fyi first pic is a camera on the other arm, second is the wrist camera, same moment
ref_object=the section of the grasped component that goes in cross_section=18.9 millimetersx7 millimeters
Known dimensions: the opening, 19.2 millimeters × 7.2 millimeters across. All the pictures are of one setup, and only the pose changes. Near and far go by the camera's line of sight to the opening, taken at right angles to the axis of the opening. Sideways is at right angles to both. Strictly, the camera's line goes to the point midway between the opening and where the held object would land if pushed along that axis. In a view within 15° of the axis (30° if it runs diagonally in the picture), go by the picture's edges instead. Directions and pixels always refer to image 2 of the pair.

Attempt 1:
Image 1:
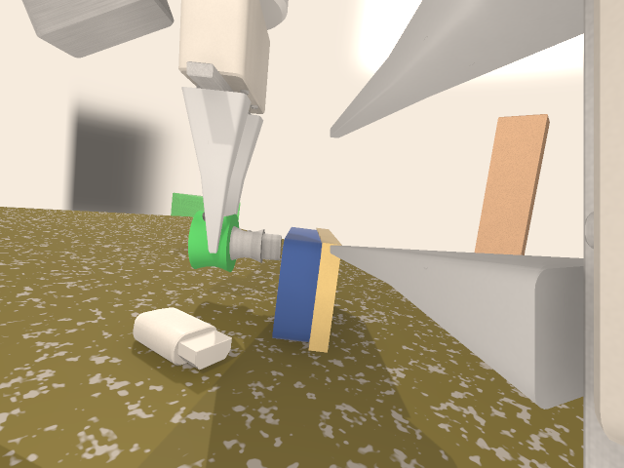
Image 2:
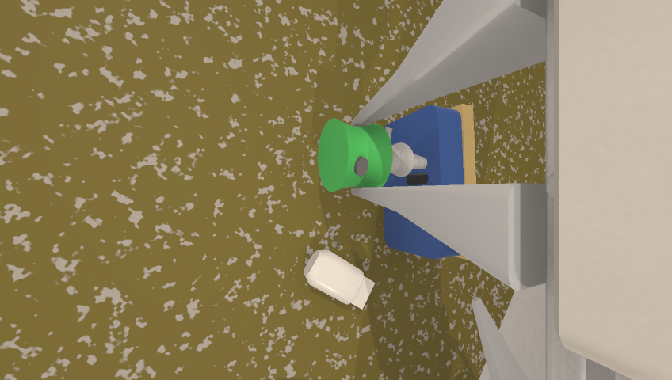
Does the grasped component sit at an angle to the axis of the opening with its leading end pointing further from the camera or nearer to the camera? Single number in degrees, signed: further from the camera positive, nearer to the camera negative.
-2

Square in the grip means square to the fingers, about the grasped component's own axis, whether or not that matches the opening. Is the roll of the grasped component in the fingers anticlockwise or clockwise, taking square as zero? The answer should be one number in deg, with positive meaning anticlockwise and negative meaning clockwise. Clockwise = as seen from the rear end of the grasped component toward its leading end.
-21

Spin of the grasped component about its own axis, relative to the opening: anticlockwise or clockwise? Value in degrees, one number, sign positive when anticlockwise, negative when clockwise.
-24

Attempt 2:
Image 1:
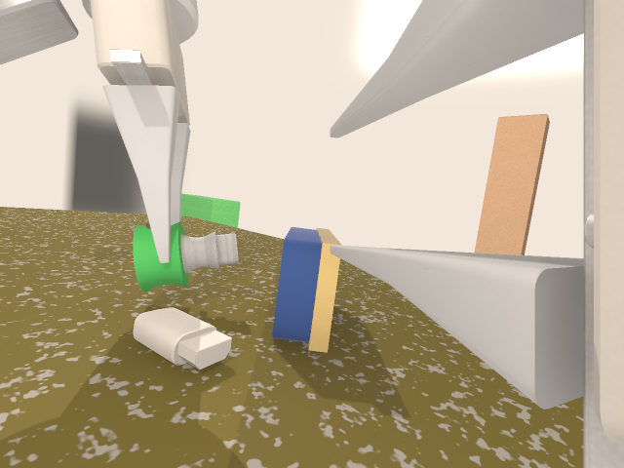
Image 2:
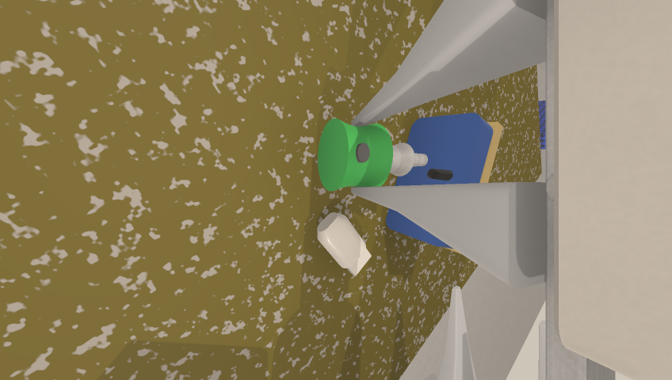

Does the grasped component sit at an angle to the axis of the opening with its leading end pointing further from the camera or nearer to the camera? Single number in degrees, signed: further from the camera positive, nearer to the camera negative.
-7

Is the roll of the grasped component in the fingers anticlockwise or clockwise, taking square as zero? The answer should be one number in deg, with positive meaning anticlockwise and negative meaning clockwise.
-3

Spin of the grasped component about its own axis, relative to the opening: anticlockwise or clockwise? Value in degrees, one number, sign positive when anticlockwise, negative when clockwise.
5

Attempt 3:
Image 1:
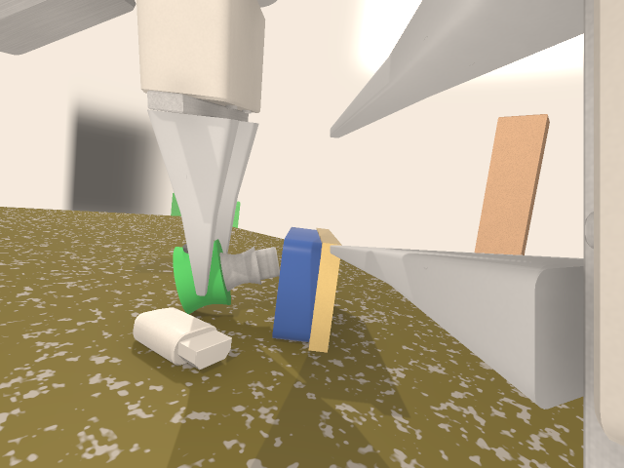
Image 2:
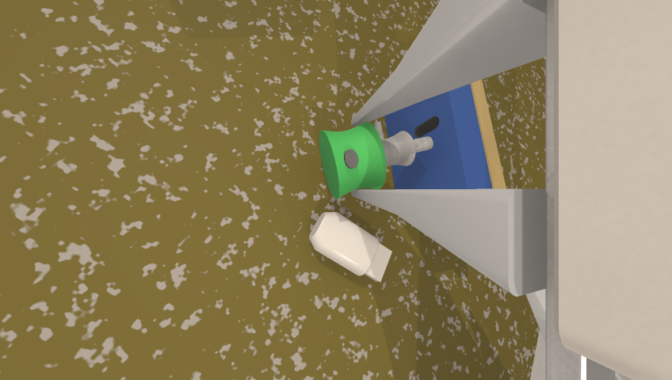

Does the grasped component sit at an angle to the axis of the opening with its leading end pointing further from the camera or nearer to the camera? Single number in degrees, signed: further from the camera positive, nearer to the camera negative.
-10

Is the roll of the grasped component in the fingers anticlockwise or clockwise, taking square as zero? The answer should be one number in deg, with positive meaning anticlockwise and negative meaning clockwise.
-2

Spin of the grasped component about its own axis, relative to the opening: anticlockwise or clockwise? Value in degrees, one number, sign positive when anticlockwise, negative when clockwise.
-12
